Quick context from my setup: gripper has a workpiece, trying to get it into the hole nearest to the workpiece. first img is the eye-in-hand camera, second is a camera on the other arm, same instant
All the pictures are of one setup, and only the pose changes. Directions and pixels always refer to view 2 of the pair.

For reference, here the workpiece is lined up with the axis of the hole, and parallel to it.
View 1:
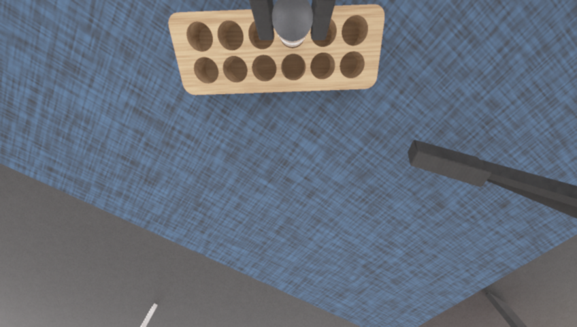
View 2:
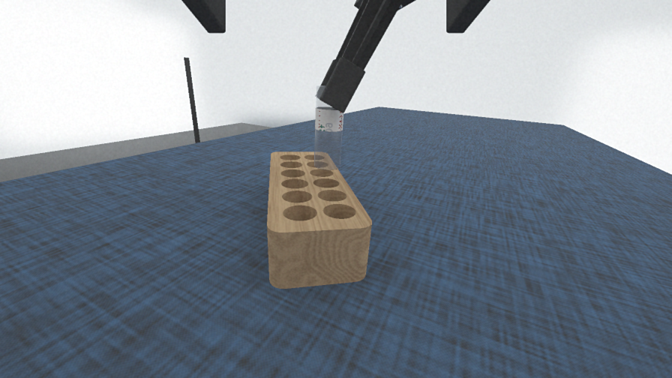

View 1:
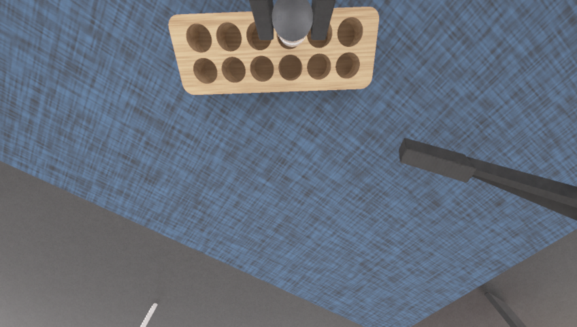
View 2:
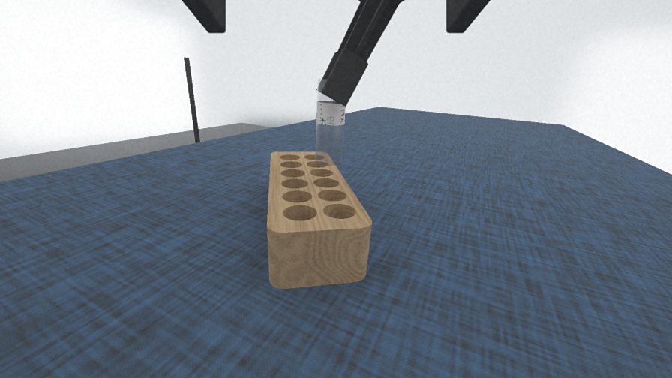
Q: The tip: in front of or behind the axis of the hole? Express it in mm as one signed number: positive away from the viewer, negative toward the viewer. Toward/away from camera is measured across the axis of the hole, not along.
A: -2.5
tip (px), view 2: (328,162)
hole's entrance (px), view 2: (326,182)
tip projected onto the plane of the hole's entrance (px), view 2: (327,184)

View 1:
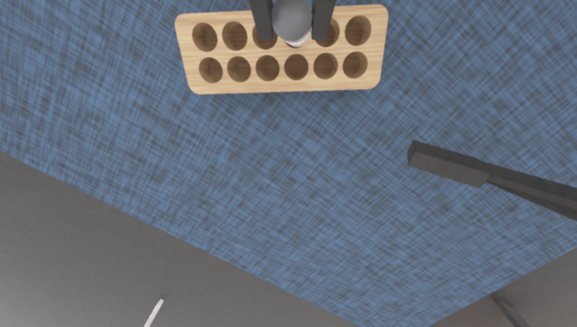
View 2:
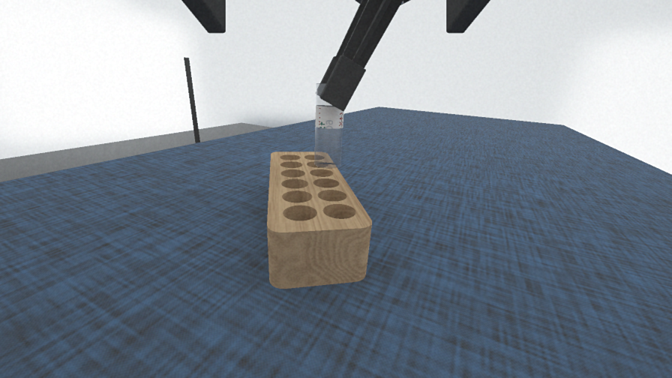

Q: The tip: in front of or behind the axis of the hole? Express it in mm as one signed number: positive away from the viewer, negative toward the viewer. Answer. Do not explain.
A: -1.9
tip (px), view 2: (327,165)
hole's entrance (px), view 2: (326,182)
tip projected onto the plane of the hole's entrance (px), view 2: (326,183)
